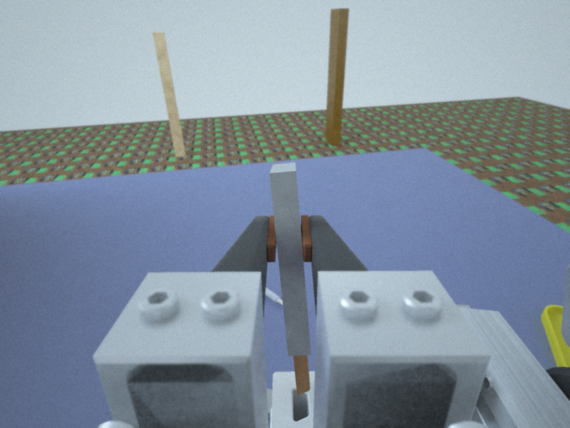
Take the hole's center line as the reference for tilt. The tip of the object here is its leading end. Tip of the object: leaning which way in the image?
Right
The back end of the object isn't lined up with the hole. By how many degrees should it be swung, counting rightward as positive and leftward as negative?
+5°
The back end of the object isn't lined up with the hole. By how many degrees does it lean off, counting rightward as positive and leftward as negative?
-5°
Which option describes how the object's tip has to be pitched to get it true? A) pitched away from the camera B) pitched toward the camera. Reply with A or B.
A
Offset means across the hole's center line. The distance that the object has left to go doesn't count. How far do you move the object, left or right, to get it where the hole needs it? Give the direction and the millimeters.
1 mm left
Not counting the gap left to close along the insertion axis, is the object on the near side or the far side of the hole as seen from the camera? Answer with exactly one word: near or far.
far
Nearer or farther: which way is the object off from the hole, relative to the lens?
Farther
